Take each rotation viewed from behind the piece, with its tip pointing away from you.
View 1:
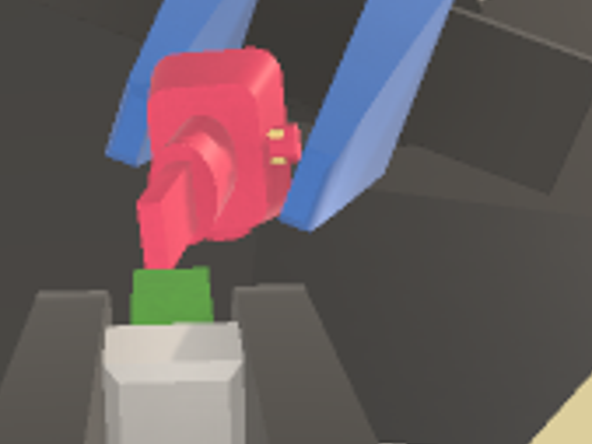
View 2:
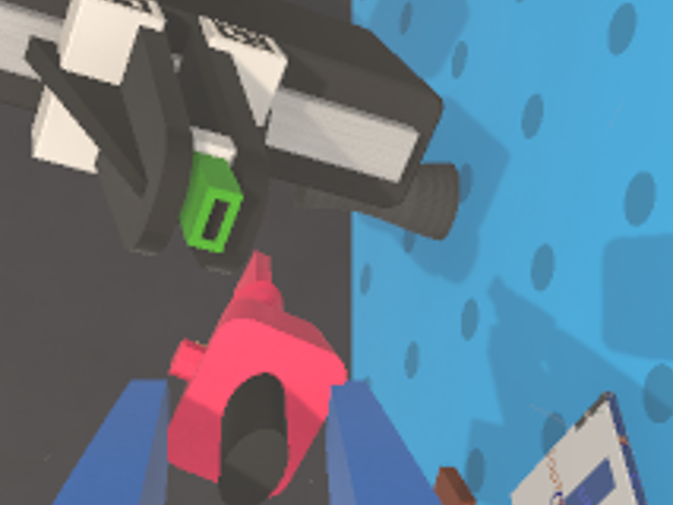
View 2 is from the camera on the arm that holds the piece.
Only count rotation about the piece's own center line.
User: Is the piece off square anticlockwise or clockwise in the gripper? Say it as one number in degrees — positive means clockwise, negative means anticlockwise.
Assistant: 25

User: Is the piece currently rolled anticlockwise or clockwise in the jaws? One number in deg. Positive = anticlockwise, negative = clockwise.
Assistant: -25
